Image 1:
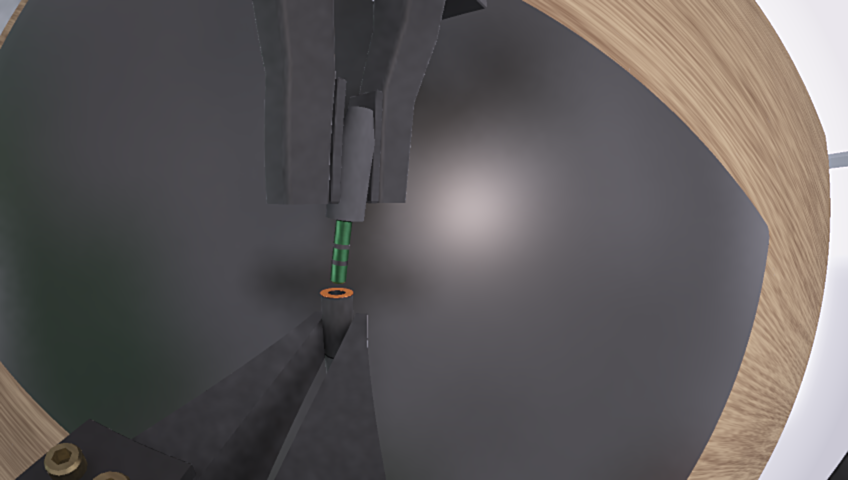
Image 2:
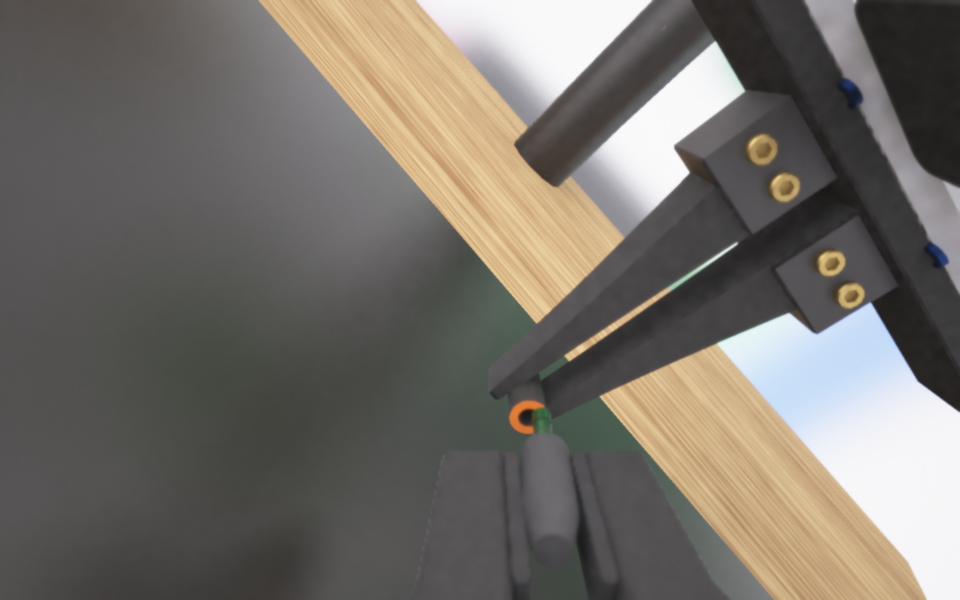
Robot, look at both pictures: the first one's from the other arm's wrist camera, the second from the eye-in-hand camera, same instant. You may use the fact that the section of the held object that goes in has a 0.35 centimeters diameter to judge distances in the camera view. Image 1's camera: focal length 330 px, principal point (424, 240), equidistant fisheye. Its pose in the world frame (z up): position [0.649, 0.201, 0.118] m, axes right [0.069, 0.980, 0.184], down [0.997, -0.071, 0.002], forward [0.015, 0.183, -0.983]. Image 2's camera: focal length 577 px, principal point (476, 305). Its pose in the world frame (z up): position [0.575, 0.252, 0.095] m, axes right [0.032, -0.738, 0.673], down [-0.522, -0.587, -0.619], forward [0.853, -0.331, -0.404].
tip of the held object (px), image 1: (337, 282)
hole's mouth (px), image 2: (528, 417)
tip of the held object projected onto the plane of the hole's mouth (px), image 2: (539, 404)
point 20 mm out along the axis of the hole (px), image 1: (336, 205)
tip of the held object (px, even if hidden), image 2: (541, 414)

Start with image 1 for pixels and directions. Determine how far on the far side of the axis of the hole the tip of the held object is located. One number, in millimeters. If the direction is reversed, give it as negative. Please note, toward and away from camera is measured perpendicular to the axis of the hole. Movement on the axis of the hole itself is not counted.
-4

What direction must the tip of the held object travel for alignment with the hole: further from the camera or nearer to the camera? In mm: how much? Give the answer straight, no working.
further, 4 mm
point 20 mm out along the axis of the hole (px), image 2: (538, 485)
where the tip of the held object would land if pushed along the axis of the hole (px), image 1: (338, 297)
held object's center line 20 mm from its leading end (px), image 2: (546, 474)

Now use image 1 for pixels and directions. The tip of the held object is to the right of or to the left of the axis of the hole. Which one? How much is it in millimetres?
0 mm
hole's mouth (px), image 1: (336, 292)

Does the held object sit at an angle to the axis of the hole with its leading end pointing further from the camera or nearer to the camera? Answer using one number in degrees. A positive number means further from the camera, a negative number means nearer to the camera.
2

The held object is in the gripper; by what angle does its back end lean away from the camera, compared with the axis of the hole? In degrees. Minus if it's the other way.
-2

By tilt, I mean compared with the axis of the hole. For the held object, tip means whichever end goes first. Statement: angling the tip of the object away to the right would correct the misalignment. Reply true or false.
true
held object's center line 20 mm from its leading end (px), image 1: (348, 190)

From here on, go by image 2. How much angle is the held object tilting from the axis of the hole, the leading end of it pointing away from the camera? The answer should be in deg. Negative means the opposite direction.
6
